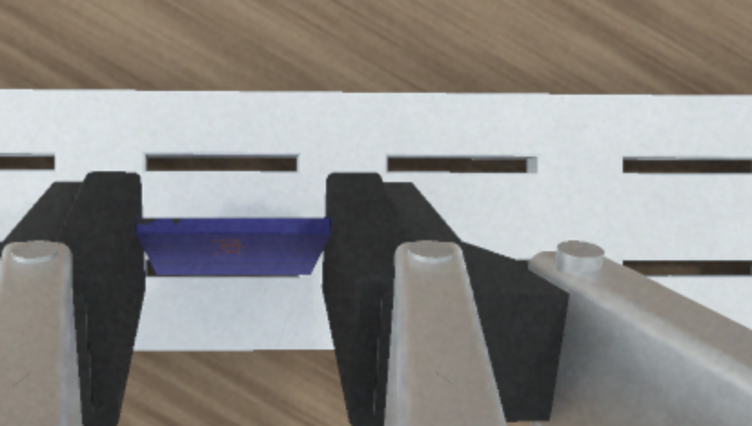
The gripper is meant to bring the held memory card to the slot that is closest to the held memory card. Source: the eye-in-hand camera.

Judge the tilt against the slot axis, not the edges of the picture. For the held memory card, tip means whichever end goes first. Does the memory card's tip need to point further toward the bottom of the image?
No
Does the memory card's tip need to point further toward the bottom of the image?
No
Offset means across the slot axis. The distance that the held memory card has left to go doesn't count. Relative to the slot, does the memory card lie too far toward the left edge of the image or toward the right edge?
It lies too far toward the right edge.
